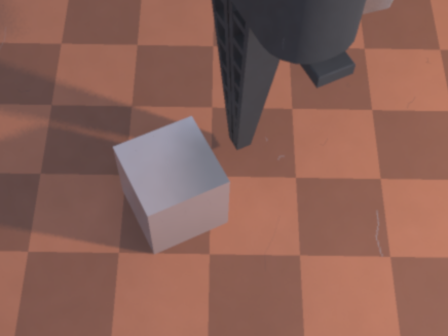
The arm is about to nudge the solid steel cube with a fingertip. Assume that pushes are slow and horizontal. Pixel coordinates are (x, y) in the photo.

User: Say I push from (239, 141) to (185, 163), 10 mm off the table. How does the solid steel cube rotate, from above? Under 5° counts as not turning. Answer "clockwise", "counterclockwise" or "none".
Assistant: counterclockwise
